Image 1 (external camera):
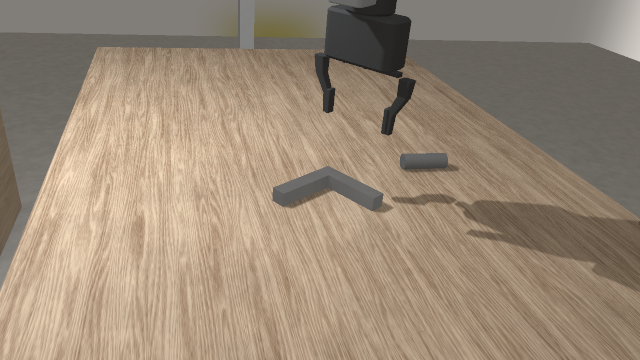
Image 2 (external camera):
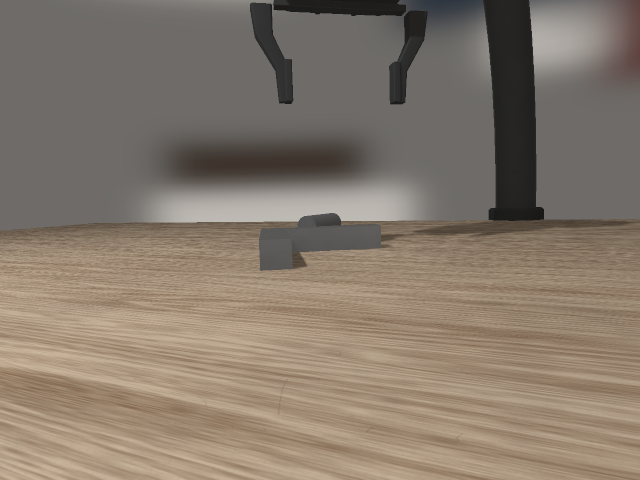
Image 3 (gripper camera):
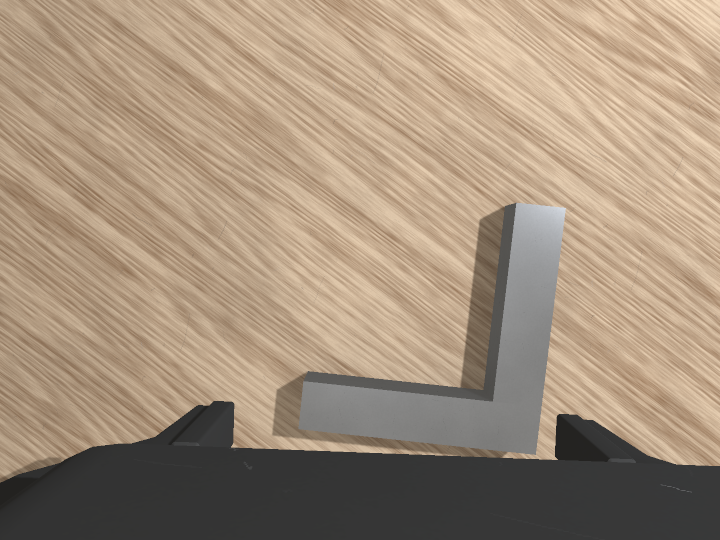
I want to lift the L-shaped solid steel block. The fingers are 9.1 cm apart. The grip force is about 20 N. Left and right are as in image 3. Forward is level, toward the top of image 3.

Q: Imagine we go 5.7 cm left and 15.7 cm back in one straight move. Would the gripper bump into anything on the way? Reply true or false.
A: false
